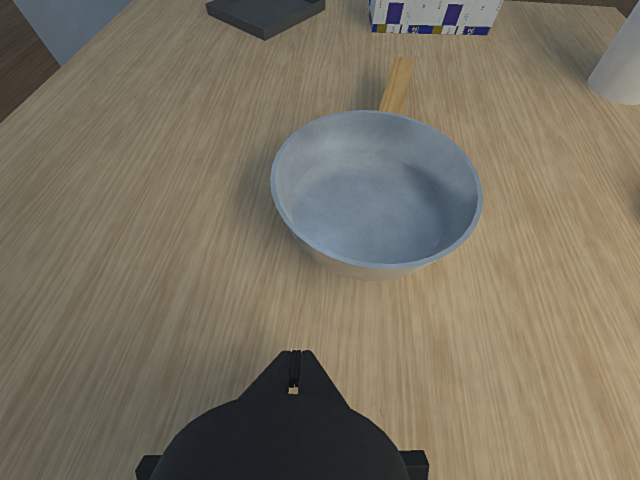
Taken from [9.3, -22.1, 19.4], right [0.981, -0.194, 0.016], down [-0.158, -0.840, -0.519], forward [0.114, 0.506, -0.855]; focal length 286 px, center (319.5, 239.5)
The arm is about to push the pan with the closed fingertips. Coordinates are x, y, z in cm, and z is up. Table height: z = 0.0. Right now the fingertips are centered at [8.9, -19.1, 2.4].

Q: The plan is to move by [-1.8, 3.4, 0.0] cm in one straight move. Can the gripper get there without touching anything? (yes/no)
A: yes

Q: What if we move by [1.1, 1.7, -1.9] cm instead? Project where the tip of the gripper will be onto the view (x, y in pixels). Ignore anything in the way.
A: [310, 329]

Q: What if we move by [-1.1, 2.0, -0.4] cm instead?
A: [274, 325]
